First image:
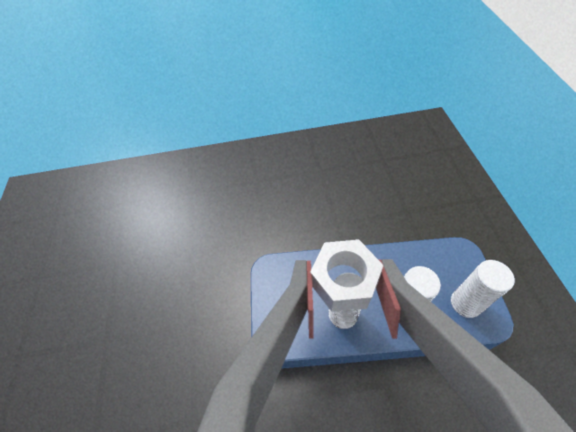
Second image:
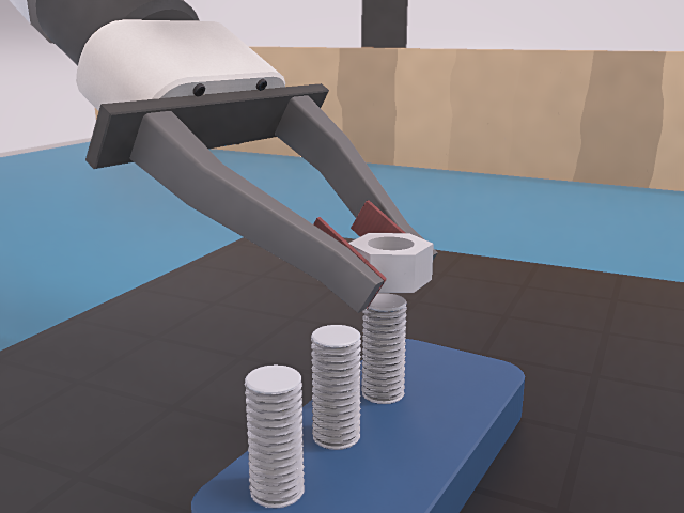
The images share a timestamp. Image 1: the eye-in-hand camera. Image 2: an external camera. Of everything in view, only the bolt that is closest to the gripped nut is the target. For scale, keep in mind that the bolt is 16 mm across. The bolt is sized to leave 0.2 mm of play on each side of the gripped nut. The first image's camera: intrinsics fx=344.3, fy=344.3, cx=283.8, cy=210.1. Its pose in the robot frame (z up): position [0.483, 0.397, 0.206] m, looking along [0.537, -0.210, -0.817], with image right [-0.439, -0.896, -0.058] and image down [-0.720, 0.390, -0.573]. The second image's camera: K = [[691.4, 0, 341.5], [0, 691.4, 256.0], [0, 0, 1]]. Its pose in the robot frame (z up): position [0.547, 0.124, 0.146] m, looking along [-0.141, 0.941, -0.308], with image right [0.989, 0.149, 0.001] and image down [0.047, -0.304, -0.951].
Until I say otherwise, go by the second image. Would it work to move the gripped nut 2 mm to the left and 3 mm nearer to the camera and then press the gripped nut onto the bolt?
Yes. It's already straight, so go ahead.
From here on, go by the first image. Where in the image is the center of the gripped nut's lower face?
(344, 282)
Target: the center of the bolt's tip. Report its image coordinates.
(349, 287)
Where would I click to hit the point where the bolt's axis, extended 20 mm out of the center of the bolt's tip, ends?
(354, 268)
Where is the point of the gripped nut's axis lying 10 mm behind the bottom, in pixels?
(346, 272)
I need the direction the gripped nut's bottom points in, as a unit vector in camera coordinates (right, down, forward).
[0.06, 0.57, 0.82]
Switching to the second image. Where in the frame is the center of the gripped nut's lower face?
(389, 280)
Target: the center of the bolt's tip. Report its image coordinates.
(384, 300)
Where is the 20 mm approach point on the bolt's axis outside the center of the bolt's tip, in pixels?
(386, 246)
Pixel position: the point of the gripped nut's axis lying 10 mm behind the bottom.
(390, 253)
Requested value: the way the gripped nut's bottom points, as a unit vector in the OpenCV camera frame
[0.00, 0.95, 0.31]
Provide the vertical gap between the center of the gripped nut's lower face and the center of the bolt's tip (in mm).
7 mm
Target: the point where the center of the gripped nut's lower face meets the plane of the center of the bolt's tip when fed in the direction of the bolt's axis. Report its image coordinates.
(389, 297)
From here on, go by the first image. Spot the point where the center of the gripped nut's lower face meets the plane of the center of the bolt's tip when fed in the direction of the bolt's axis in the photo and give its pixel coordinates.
(342, 288)
